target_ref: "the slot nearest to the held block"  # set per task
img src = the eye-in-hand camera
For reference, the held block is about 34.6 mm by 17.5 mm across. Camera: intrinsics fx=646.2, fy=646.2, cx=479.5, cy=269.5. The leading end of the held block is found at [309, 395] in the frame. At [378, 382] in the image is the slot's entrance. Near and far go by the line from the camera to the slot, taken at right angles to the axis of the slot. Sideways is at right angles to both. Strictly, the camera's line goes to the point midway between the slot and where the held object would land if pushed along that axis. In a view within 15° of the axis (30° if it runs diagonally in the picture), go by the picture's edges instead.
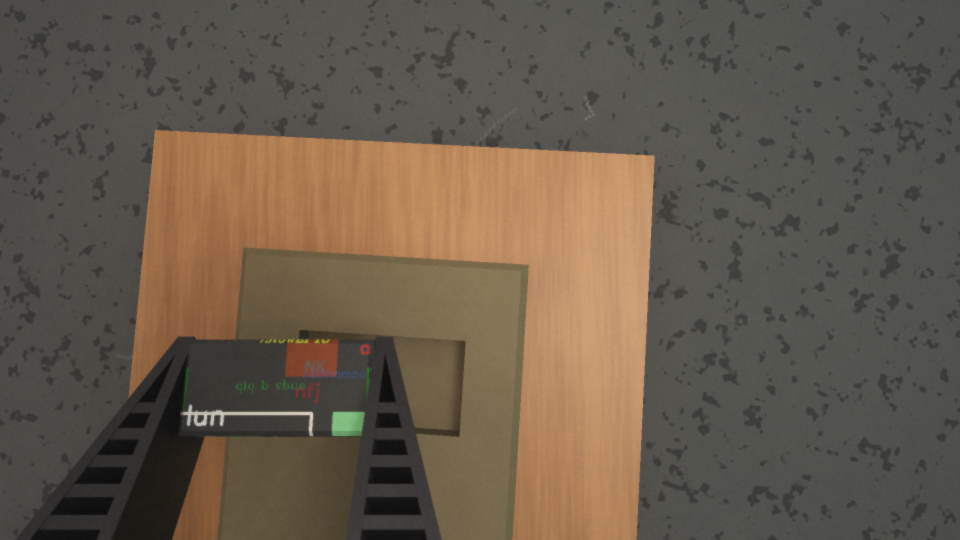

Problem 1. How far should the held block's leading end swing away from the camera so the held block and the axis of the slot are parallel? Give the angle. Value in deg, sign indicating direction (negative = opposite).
-7
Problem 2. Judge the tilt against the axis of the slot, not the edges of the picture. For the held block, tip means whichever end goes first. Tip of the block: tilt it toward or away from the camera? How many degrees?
Toward, 7°
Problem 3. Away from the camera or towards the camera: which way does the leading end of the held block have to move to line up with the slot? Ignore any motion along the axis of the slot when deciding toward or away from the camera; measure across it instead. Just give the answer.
towards
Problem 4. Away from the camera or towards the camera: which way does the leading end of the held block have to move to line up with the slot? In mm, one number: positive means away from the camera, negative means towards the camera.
-13
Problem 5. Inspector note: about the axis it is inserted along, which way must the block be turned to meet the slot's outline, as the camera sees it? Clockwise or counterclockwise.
clockwise
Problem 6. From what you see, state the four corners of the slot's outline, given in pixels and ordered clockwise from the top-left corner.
[299, 329], [465, 340], [459, 436], [291, 424]
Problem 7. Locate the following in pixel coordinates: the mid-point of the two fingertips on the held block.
[294, 363]
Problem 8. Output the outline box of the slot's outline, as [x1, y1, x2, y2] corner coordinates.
[291, 329, 465, 436]
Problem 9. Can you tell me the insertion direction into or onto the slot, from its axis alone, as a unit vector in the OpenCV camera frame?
[0.05, 0.07, 1.00]
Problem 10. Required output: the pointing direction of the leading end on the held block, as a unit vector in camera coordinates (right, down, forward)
[0.00, 0.26, 0.97]
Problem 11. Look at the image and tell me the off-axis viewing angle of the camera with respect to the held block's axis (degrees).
15
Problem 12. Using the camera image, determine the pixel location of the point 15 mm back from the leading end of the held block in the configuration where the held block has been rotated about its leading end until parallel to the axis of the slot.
[285, 405]
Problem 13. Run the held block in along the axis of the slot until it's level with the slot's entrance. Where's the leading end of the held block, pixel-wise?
[321, 390]
